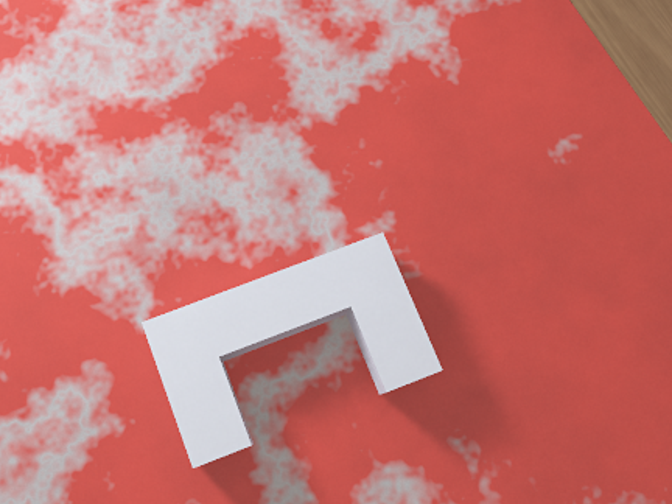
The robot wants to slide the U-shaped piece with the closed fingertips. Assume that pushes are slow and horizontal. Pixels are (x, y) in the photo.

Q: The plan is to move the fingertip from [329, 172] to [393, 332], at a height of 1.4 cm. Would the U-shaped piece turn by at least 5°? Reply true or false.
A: true
